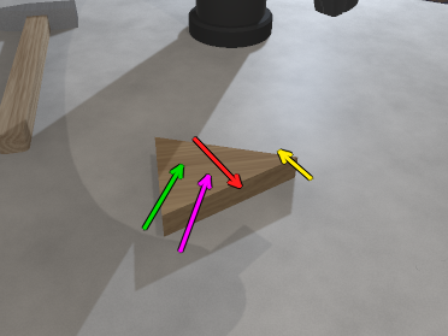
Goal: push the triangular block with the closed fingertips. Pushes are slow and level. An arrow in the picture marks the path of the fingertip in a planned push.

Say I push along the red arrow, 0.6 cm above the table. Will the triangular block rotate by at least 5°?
Yes
